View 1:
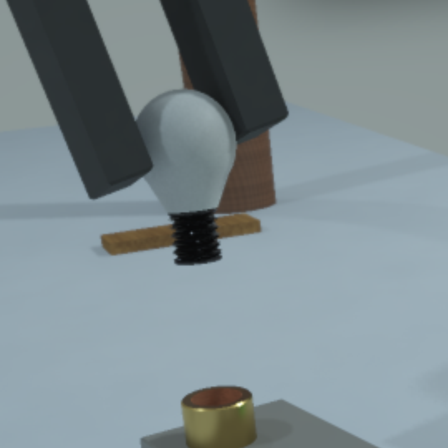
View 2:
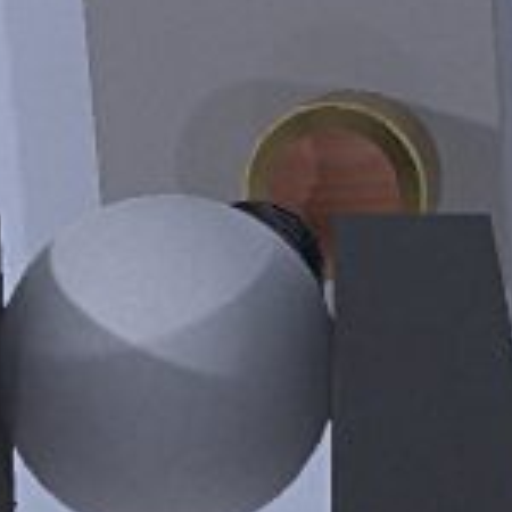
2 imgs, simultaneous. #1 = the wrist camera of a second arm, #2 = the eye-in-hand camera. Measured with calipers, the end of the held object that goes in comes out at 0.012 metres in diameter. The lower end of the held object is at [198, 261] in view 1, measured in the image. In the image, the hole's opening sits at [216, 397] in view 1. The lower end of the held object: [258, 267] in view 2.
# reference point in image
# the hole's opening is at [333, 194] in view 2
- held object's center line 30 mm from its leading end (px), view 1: [181, 128]
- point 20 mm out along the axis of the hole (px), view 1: [206, 318]
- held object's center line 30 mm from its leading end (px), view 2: [152, 381]
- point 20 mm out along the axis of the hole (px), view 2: [291, 229]
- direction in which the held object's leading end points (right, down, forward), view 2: [0.22, -0.21, 0.95]
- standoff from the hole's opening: 34 mm
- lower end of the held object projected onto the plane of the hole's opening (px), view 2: [333, 203]
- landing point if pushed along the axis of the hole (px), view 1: [215, 396]
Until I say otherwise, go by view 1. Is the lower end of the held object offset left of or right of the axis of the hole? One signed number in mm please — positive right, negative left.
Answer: 0
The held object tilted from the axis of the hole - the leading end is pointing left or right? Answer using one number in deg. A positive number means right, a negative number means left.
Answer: 0.1
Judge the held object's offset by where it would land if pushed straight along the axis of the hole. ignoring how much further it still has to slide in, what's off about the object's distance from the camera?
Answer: it's too far
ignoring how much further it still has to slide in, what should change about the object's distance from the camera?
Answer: make it closer
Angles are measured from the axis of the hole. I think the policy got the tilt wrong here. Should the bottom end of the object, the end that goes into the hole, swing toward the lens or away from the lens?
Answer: away
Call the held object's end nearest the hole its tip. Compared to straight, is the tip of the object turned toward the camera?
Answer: Yes
